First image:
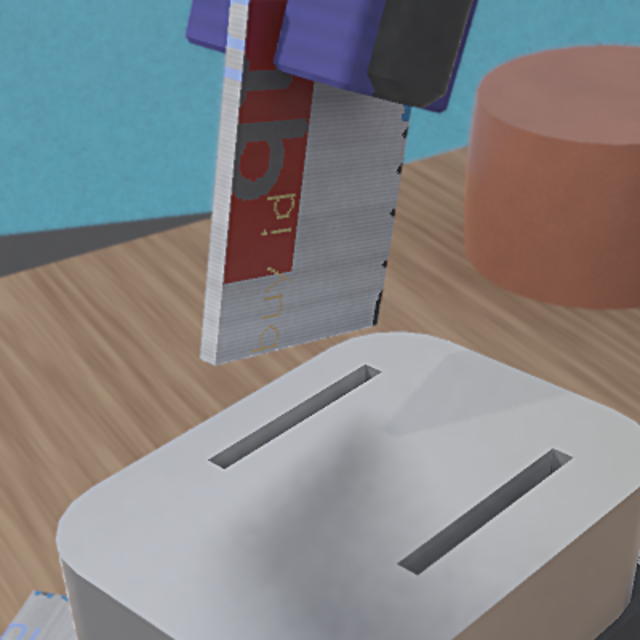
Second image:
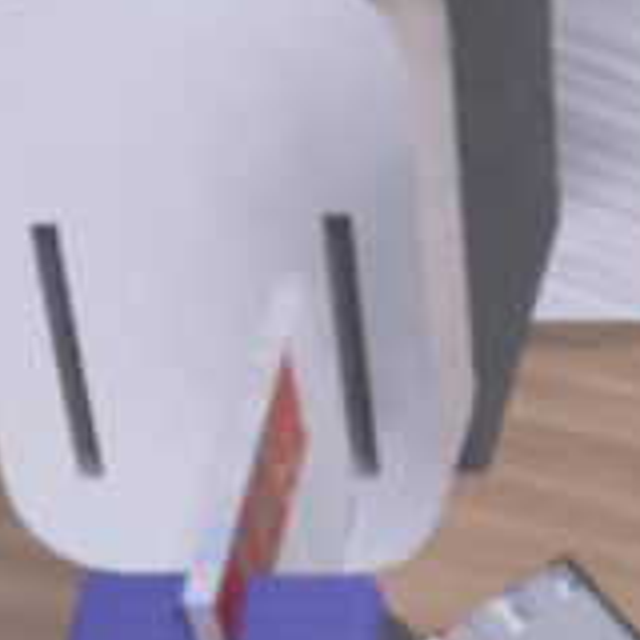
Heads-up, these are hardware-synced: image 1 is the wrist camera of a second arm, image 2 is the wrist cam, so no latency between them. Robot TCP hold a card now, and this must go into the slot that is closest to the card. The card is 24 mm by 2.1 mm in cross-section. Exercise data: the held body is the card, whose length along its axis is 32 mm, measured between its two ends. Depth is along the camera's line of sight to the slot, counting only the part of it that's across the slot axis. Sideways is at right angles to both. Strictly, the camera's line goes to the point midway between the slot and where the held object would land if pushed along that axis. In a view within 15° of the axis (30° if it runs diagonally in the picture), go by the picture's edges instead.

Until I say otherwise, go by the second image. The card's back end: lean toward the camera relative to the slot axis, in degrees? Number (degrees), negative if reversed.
-12

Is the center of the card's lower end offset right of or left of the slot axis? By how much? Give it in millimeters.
Left, 0.8 mm

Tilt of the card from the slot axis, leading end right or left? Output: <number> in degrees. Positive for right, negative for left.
-7

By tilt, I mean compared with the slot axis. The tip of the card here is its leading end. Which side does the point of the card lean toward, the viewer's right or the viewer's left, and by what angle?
The viewer's left, 7°
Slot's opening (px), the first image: (298, 414)
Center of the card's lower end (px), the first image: (293, 342)
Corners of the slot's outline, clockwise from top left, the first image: (207, 460), (365, 364), (382, 371), (224, 469)
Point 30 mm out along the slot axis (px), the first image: (286, 136)
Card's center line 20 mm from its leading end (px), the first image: (318, 137)
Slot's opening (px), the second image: (351, 350)
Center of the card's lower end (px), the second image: (318, 395)
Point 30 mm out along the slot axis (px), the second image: (261, 549)
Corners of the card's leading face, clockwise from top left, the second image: (279, 274), (307, 273), (354, 503), (330, 503)
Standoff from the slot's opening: 9.3 mm
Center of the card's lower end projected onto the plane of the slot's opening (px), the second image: (344, 342)
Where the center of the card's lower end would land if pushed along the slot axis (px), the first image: (296, 419)

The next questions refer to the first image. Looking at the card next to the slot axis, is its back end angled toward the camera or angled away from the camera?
Away

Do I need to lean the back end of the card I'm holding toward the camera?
Yes.

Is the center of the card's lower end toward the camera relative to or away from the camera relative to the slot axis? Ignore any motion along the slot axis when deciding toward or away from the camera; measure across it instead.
Toward

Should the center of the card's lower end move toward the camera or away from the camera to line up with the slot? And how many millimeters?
Away, 0.9 mm

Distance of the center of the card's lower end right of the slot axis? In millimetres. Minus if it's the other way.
-0.2
